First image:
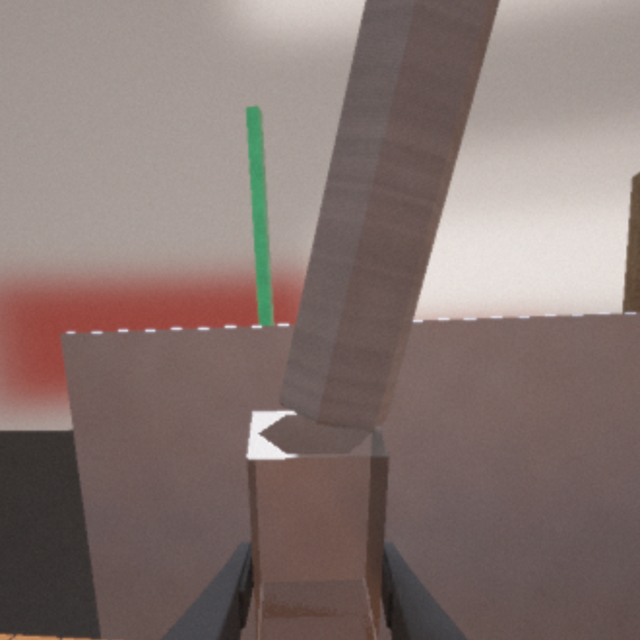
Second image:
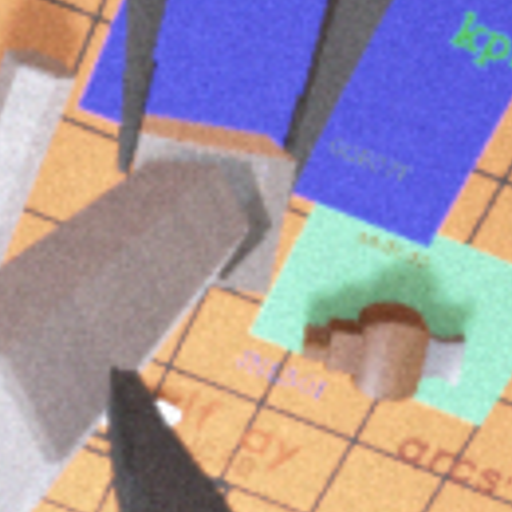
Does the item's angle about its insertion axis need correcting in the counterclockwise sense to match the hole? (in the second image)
No.
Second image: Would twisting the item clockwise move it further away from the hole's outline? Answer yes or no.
No
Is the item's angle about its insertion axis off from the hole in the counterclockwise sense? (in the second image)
Yes.
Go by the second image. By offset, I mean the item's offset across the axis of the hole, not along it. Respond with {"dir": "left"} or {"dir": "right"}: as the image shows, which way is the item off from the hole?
{"dir": "left"}
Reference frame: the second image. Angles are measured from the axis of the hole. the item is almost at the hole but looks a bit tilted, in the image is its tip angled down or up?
its tip is angled up.
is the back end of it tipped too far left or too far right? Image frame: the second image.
left
